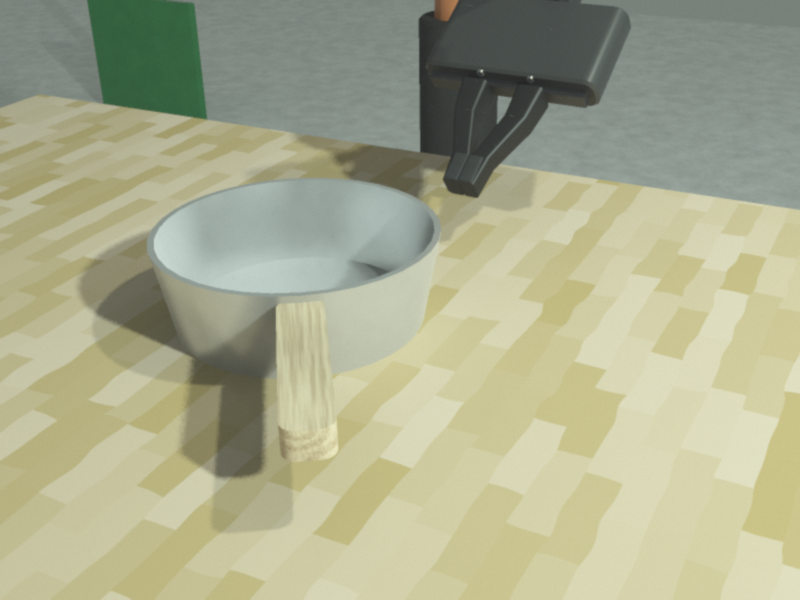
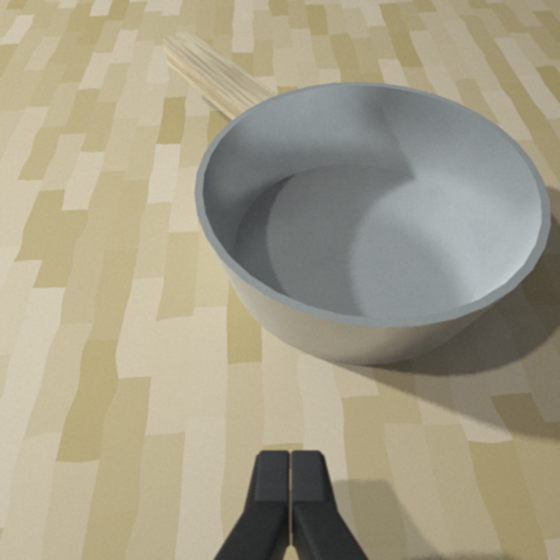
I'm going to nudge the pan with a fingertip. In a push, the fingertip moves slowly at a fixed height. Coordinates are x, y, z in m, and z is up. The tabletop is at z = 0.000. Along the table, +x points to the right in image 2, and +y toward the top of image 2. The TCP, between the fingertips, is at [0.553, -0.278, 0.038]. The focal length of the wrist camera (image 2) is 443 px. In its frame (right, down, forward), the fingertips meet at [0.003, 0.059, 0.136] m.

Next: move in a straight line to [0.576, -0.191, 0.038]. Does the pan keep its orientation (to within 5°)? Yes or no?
Yes

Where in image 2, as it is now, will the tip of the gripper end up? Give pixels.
[342, 252]

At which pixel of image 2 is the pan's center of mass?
[349, 219]

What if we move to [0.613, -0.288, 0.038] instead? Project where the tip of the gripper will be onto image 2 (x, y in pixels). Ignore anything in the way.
[497, 506]

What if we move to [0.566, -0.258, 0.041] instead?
[328, 404]
